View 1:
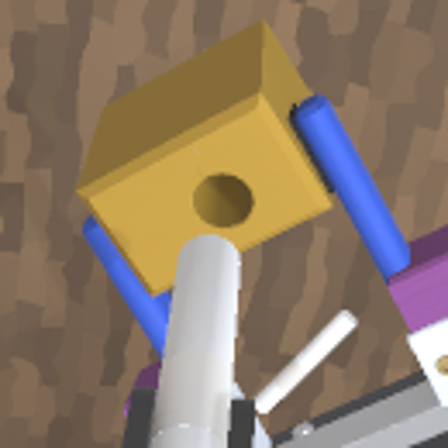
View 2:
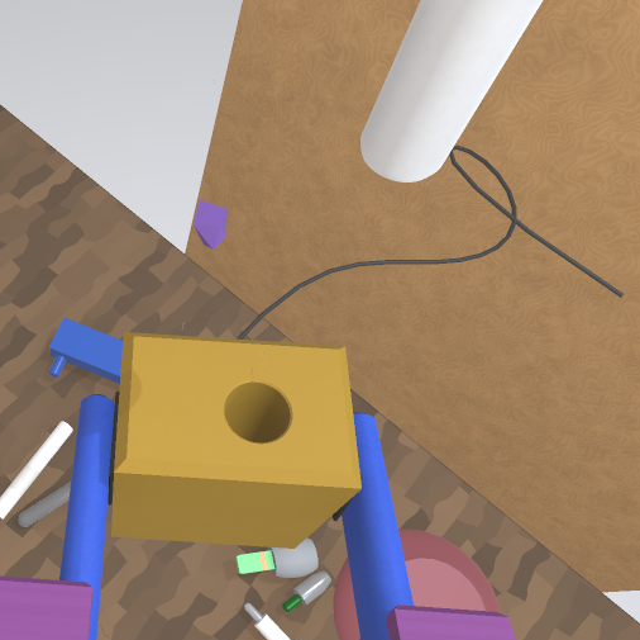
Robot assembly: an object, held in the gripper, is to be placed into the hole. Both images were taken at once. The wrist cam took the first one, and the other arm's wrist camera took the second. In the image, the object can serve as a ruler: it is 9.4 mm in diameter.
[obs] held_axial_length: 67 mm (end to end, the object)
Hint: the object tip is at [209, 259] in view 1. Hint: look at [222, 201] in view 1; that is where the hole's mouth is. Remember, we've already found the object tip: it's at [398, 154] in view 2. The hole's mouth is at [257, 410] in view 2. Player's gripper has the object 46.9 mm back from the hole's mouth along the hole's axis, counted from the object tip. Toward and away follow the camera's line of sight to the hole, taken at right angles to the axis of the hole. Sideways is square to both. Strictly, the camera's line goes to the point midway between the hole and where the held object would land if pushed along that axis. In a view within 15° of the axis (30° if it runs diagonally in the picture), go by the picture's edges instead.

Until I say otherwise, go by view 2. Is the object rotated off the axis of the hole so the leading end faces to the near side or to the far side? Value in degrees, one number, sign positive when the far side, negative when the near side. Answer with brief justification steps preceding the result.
If it were straight, the object would be seen about 50° from end-on
It's seen about 50° from end-on
Its tail end leans 50 - 50 = 0°
=> 0
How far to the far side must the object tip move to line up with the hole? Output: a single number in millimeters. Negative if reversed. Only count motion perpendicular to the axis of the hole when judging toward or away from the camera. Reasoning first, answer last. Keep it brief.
View 2: leading end at [398, 154], hole at [257, 410]
View 1: leading end at [209, 259], hole at [222, 201]
Let g be the gap along the axis, d the offset away from view 2's camera, and s the offset to the right in view 2
s ≈ 1.2 mm
In view 2 it looks 33.1 mm out along the axis: 0.46 g + 0.89 d - 0.01 s = 33.1
In view 1 it looks 8.8 mm out along the axis: 0.44 g - 0.89 d - 0.16 s = 8.8
Solving: g = 46.8 mm, d = 13.0 mm
=> -13.0
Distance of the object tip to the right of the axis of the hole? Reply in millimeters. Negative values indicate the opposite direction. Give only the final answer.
1.2
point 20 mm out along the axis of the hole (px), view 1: [217, 252]
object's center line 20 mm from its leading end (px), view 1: [201, 327]
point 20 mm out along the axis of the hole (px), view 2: [286, 352]
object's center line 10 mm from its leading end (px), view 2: [438, 78]
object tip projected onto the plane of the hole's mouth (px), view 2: [293, 355]
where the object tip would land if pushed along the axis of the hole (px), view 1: [222, 137]
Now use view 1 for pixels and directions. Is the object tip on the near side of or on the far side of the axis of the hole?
near side
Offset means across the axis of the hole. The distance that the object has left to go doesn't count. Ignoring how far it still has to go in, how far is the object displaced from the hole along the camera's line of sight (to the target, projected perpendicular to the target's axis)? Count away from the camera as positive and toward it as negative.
-13.0 mm
